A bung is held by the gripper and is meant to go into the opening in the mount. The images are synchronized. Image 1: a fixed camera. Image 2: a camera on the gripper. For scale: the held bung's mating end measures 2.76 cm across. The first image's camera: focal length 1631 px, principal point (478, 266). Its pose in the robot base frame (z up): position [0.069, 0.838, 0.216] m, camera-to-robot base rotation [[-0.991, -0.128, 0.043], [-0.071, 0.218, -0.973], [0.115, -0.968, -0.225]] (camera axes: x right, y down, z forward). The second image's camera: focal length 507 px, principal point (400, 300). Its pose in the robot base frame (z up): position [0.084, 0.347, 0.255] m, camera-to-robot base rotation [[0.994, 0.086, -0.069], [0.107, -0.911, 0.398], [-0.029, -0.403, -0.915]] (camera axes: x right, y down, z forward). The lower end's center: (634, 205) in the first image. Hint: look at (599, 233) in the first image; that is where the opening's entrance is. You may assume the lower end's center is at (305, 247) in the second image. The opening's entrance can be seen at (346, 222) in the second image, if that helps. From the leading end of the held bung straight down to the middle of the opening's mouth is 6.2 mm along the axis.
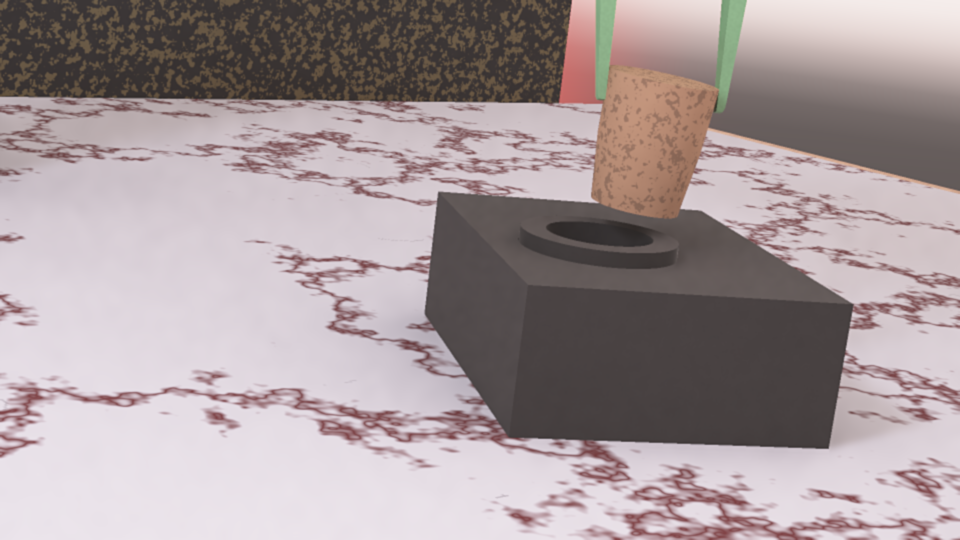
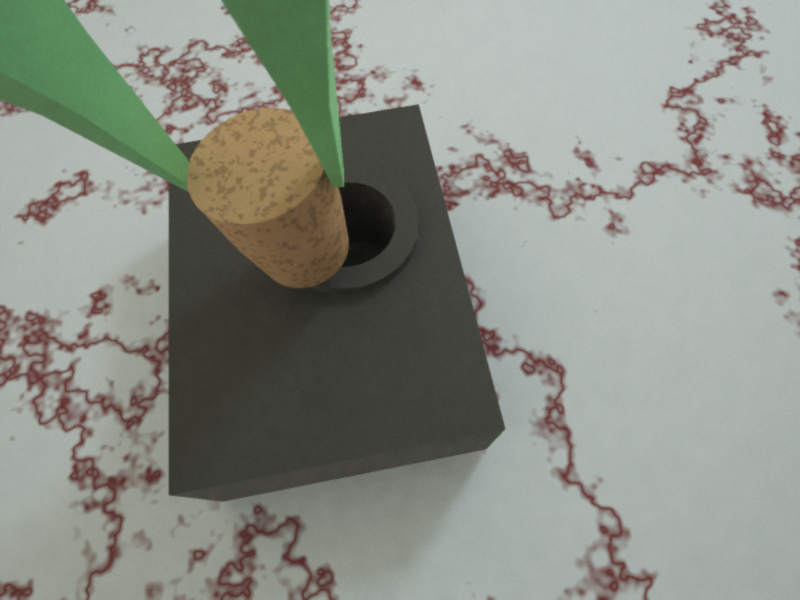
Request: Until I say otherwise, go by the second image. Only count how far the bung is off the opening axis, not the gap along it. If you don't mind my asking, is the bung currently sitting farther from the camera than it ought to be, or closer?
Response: closer
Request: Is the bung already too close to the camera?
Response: Yes
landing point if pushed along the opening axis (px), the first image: (631, 228)
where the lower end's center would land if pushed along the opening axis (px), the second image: (309, 259)
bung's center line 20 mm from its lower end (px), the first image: (651, 132)
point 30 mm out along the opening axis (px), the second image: (330, 152)
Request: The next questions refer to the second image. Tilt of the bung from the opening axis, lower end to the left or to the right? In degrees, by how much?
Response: 5° right
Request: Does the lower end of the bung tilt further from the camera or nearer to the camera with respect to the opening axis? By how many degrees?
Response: 2° nearer
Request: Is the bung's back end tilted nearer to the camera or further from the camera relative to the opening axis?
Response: further
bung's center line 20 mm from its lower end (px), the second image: (279, 204)
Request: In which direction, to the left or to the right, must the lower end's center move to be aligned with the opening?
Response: right
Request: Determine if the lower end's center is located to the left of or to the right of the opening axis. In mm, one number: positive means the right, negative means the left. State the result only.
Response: -12.8
